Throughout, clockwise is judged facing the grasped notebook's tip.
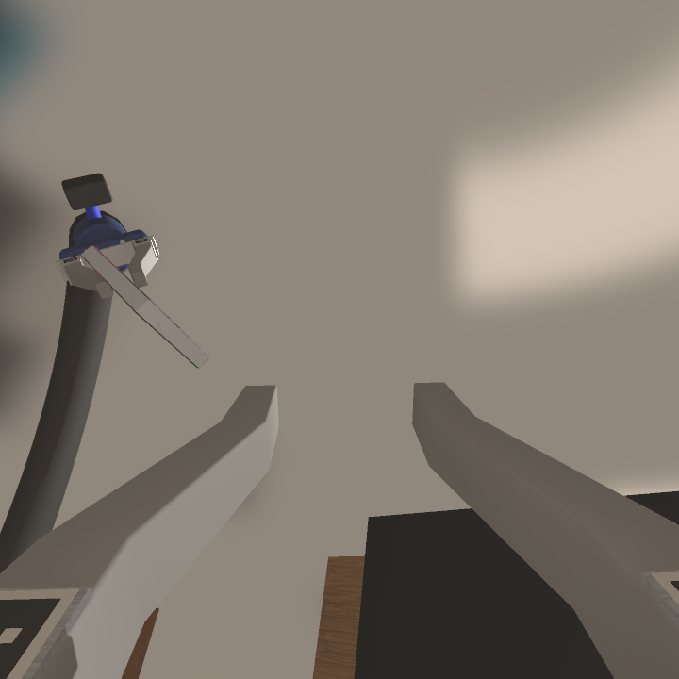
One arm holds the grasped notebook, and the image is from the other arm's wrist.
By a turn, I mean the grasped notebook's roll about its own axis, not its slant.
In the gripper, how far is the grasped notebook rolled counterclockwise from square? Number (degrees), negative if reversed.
22

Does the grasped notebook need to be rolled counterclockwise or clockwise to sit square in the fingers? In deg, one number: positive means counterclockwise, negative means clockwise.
-22
